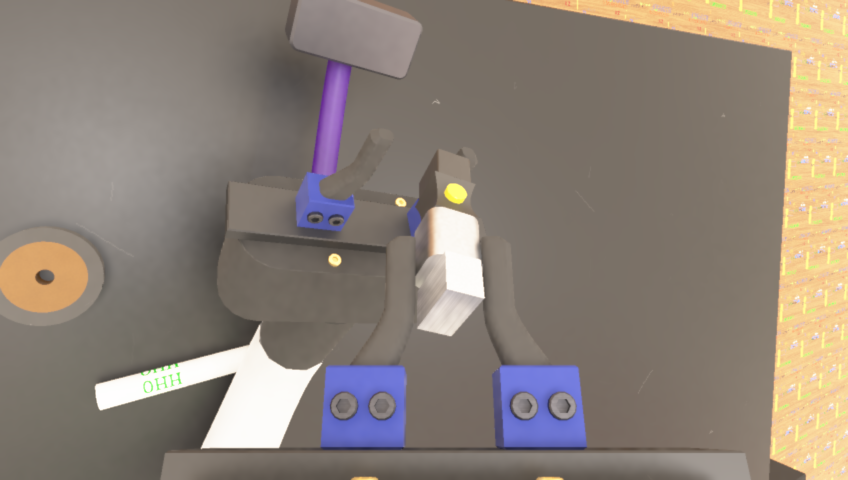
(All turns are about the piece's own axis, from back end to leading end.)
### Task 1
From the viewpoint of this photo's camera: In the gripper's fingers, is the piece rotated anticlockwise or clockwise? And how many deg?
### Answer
22.7° clockwise
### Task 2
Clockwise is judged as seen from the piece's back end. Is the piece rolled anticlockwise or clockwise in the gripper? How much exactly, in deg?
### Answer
22.7° clockwise
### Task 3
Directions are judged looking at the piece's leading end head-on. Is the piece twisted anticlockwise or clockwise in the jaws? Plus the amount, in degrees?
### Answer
22.7° anticlockwise
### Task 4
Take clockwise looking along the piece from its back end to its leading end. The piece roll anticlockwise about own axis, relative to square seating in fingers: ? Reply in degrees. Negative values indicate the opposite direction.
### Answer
-22.7
